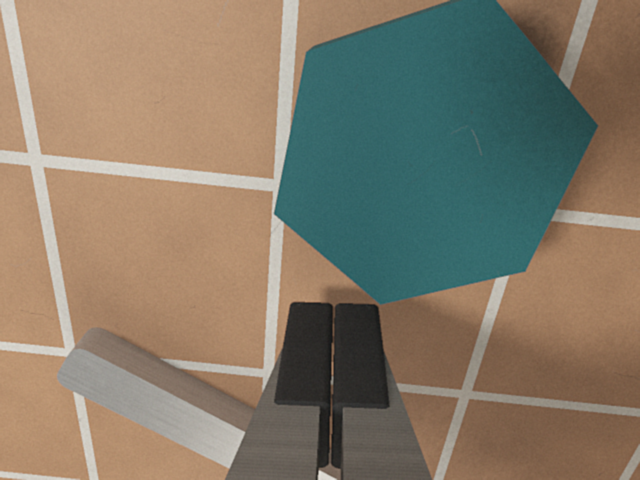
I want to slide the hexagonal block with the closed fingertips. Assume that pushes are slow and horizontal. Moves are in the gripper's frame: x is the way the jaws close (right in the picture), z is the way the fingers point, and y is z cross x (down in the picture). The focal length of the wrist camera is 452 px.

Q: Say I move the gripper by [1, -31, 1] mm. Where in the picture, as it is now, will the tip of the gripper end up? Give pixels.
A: [343, 215]

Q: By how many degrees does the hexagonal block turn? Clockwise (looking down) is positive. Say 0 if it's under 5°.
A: 9

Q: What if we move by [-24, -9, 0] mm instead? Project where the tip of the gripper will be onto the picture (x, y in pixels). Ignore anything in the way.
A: [234, 299]

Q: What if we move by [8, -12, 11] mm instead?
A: [365, 267]

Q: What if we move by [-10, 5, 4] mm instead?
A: [294, 336]

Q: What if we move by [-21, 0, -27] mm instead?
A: [223, 418]

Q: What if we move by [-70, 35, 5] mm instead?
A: [95, 405]
